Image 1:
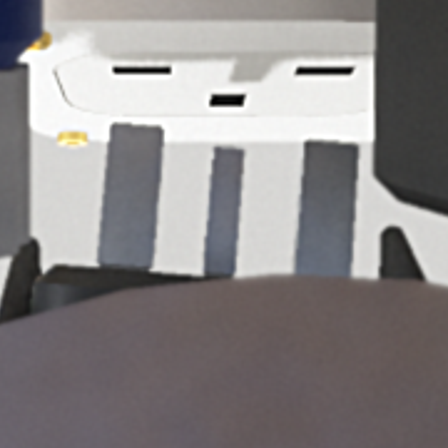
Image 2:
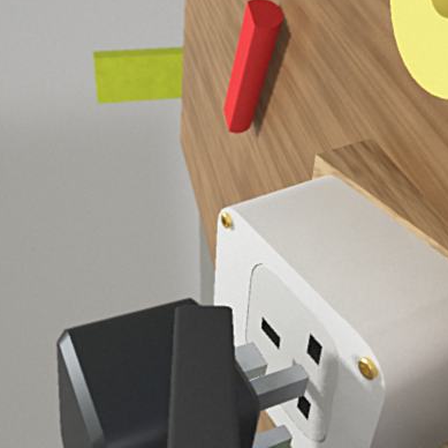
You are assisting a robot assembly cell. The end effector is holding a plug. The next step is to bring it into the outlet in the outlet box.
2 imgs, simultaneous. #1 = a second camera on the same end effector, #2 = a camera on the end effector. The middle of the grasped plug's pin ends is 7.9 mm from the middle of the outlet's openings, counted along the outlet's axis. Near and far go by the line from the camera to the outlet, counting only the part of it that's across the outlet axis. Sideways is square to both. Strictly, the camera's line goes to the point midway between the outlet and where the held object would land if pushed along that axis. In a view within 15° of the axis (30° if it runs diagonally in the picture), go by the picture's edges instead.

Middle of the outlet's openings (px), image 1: [229, 88]
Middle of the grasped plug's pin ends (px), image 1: [230, 141]
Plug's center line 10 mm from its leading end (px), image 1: [224, 223]
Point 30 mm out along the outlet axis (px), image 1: [231, 328]
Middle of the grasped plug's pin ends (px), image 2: [275, 379]
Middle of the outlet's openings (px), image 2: [286, 352]
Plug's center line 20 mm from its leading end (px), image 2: [204, 403]
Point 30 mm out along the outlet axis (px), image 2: [187, 398]
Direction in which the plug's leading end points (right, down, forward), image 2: [0.90, -0.14, 0.41]
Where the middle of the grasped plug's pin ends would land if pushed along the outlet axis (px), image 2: [299, 367]
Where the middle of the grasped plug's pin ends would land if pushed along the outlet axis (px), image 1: [230, 77]
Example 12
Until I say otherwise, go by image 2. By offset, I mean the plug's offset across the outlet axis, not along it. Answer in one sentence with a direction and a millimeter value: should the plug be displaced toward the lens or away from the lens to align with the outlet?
It should be displaced 3.2 mm away from the lens.
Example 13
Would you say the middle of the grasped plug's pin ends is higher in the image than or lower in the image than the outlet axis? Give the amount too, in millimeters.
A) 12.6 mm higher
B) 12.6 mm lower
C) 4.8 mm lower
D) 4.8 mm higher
C
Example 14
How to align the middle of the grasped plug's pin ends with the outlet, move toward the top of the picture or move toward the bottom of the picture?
Up
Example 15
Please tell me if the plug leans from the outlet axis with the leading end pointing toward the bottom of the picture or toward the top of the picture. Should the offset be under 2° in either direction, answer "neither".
Down
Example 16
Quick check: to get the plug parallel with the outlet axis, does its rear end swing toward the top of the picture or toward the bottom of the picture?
Down
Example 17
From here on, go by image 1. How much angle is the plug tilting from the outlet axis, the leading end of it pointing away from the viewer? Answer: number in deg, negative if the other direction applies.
-4
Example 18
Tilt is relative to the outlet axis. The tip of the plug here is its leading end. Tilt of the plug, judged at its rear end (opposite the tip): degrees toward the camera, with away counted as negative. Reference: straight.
-4°
